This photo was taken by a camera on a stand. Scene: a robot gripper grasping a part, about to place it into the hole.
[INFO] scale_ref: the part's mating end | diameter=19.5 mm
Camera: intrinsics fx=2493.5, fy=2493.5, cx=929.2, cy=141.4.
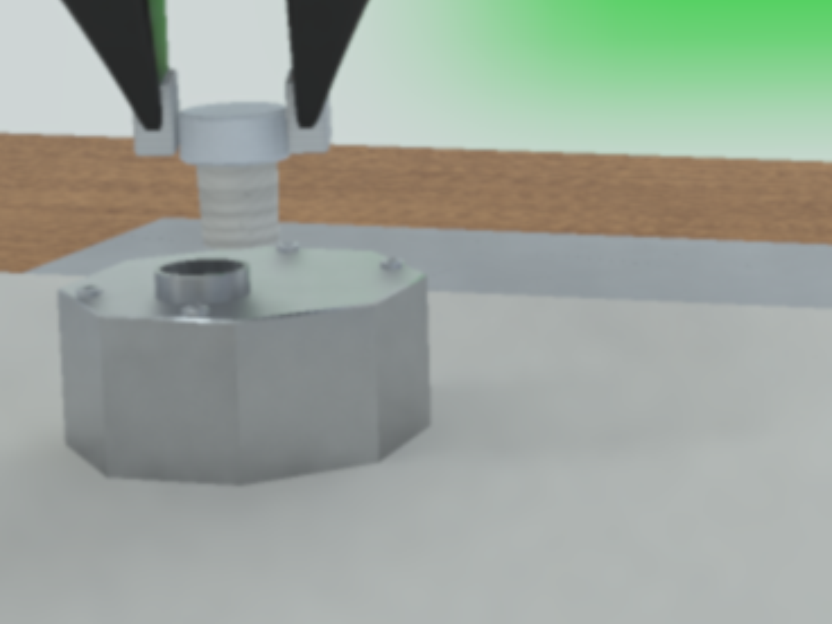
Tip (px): (241, 242)
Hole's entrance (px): (201, 267)
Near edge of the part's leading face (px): (241, 249)
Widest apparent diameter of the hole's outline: 84 px
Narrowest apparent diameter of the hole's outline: 16 px
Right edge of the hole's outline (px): (244, 264)
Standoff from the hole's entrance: 4.2 mm
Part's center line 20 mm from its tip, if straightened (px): (238, 164)
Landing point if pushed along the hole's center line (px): (242, 258)
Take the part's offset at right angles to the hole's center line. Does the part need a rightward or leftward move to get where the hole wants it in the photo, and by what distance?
Leftward, 9.8 mm
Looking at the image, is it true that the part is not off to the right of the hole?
No
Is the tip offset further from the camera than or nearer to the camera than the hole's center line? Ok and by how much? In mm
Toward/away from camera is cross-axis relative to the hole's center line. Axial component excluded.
Unclear from this view: probably between 0.0 mm and 12.0 mm further. A closer look or another angle would help.
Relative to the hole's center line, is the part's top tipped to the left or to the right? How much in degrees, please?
Left, 1°
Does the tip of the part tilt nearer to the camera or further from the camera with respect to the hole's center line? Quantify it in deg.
0°
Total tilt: 1°
